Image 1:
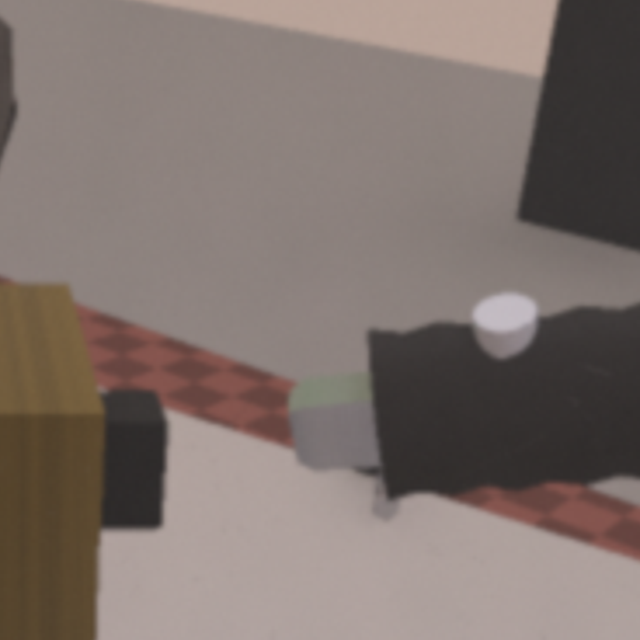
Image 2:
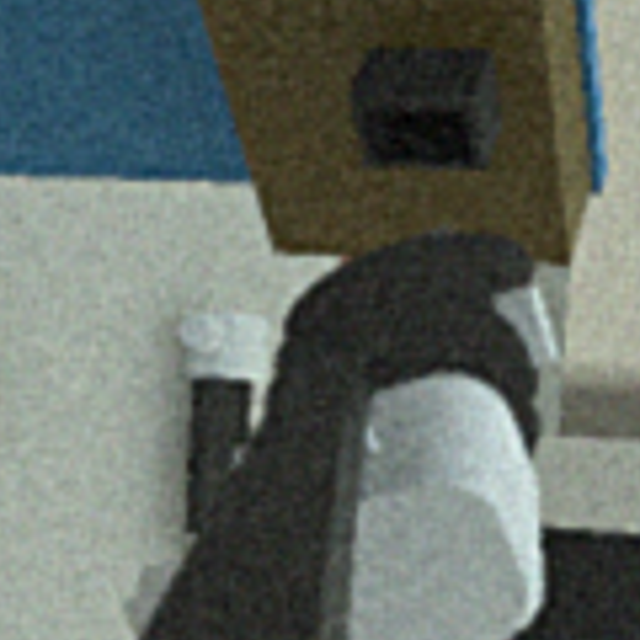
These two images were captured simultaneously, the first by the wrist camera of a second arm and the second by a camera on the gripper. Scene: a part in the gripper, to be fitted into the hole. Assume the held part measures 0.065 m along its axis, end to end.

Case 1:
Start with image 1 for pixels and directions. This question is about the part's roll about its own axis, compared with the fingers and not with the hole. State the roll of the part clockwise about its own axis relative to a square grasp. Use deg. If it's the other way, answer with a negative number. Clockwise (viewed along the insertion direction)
-19
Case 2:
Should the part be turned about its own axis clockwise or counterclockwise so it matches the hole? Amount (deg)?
14° clockwise
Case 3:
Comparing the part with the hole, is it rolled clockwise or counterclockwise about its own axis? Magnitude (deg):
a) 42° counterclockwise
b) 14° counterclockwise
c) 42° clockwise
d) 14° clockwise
b
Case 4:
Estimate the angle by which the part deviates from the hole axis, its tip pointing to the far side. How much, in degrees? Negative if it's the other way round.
22
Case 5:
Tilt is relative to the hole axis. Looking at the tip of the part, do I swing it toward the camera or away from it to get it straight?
Toward
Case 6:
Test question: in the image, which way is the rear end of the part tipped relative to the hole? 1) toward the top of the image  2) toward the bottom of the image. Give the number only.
1
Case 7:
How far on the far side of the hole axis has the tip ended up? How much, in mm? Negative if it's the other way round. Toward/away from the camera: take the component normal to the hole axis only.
1.1
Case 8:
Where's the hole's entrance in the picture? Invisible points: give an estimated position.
[160, 459]
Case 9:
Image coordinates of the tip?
[293, 426]
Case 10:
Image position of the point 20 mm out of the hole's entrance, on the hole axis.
[308, 457]
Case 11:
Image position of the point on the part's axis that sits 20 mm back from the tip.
[446, 412]
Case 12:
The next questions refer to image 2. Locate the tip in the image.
[411, 258]
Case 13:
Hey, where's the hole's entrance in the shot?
[417, 135]
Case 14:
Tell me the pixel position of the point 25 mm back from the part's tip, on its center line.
[399, 357]
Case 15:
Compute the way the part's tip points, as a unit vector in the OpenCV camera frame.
[0.00, -0.53, 0.85]
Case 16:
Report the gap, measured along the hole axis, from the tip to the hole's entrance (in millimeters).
18.3
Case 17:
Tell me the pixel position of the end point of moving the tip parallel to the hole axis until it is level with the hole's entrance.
[447, 155]
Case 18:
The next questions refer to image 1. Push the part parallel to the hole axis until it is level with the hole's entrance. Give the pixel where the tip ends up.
[158, 428]
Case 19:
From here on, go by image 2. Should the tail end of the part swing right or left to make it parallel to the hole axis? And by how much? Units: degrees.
4° left
